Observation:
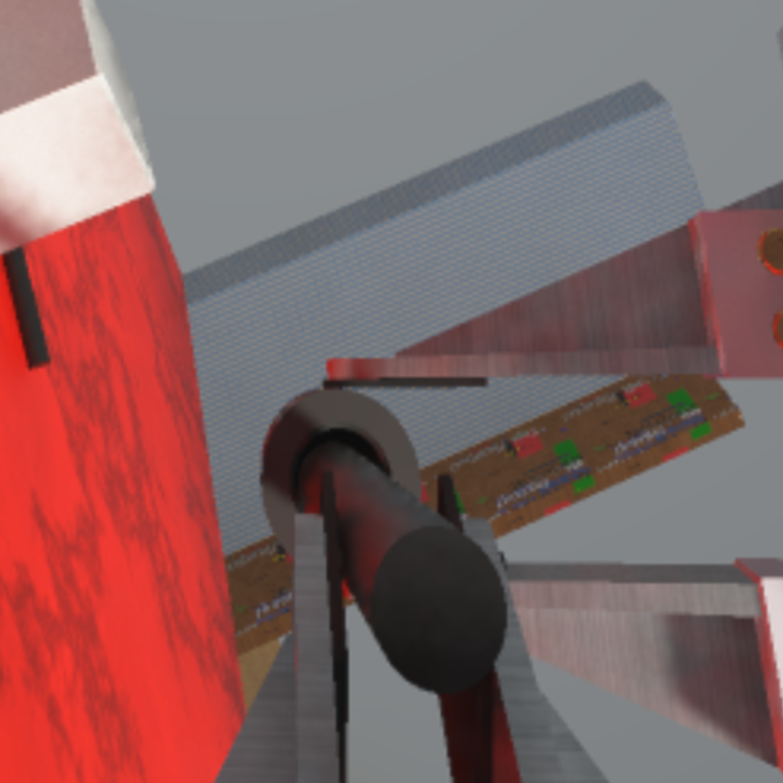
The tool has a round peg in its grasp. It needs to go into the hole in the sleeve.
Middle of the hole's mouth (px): (340, 481)
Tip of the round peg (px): (334, 485)
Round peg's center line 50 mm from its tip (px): (393, 555)
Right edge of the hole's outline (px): (386, 481)
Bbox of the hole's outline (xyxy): [295, 428, 386, 536]
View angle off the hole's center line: 4 degrees
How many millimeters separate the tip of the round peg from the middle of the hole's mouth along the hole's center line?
Can't tell exactly from nearly end-on: about 0 to 4 mm. A side view would help.
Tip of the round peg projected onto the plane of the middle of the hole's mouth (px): (334, 485)
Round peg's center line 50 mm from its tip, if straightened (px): (368, 536)
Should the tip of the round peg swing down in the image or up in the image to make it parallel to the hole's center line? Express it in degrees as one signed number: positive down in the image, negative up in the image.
1
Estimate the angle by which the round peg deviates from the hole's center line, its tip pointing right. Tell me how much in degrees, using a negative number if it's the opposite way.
-2
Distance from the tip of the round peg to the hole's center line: 0.8 mm
